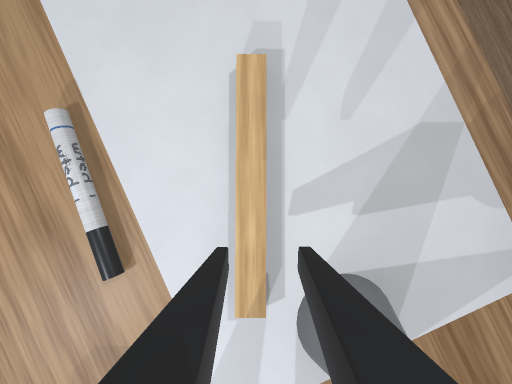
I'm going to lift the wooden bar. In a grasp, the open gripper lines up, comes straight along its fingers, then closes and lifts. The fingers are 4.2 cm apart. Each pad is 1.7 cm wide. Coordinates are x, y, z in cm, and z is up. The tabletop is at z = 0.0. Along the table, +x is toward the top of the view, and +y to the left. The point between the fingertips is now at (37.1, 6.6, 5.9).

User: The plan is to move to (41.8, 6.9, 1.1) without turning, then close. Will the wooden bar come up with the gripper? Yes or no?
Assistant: Yes

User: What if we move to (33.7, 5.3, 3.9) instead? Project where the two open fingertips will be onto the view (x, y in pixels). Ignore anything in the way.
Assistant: (249, 301) and (311, 301)

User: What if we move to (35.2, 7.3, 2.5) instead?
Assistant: (222, 273) and (279, 272)

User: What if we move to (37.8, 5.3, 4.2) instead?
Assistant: (250, 242) and (312, 241)

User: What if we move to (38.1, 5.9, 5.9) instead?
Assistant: (239, 241) and (309, 241)

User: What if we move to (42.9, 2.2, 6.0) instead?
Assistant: (300, 162) and (368, 161)

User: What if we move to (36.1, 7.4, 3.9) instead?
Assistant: (218, 265) and (280, 265)

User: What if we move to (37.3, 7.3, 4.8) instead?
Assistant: (219, 251) and (284, 251)
